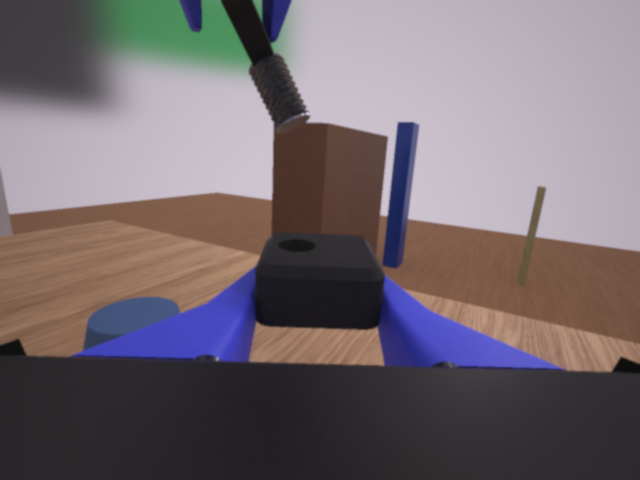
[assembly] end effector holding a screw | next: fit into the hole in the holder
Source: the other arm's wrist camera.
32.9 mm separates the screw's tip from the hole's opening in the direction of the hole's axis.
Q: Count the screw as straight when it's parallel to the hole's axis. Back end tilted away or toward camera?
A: away
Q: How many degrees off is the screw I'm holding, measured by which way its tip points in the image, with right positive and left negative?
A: 28°
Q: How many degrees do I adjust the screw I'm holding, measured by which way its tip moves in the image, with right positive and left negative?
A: -28°
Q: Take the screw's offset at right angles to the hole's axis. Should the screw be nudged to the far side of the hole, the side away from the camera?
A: No
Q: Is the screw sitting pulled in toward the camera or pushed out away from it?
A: Pushed out away from the camera, 1 mm.
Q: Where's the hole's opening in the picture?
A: (297, 245)
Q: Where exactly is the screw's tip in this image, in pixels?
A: (294, 124)
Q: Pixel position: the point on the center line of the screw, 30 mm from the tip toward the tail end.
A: (242, 15)
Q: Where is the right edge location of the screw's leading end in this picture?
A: (310, 117)
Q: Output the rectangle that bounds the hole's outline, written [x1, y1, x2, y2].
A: [277, 239, 316, 251]
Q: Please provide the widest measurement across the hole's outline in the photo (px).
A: 39 px
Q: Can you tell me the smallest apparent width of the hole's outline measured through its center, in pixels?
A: 13 px
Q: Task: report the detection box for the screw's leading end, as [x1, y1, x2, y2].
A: [277, 115, 310, 133]
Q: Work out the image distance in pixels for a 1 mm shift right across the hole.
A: 3.5
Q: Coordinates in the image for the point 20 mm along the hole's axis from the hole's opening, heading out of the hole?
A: (299, 175)
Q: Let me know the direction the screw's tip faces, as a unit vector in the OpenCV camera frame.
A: [0.43, 0.90, 0.09]
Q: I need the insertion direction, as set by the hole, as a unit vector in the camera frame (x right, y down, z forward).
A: [-0.05, 0.95, 0.31]
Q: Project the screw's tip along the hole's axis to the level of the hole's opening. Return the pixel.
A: (291, 243)
